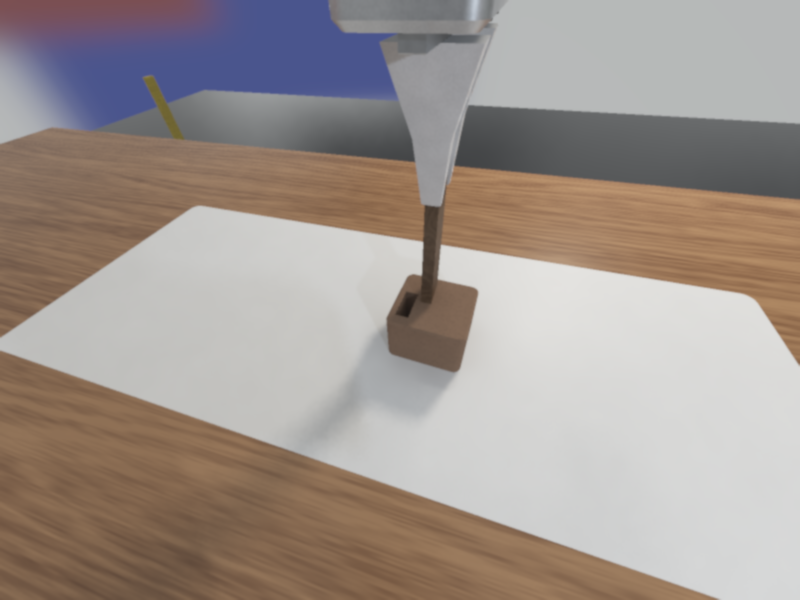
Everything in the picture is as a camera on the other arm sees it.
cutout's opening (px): [406, 303]
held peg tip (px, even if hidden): [429, 293]
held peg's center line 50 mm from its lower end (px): [432, 243]
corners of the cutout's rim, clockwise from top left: [405, 291], [418, 294], [407, 317], [394, 314]
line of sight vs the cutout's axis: 43.0°
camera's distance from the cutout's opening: 24.9 cm
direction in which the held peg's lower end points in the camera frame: [0.02, 0.69, 0.72]
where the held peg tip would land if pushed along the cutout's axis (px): [429, 294]
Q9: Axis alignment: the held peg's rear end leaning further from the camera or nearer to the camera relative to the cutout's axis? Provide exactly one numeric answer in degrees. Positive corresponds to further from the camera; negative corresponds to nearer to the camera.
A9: 0.0
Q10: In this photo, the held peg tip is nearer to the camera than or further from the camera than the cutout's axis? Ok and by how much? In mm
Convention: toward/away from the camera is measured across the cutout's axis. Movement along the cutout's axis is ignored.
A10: further, 12 mm
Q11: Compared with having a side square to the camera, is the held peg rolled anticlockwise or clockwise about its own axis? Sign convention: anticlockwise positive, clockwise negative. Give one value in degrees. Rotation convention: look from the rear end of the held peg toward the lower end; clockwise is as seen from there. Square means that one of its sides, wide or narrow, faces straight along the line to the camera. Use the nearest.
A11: -10.0
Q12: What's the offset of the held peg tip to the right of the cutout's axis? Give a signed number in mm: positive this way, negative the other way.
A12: 18
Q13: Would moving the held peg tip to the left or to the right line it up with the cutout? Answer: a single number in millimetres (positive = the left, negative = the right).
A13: 18
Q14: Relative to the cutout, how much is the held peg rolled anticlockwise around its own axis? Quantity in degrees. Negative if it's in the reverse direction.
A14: 3.2
